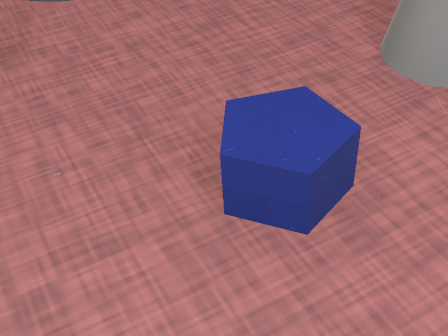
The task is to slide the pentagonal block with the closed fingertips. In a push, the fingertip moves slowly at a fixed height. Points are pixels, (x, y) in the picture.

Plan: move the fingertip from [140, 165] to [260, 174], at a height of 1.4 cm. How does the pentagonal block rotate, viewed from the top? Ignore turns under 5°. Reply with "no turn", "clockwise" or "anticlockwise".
anticlockwise

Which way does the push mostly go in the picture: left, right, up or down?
right
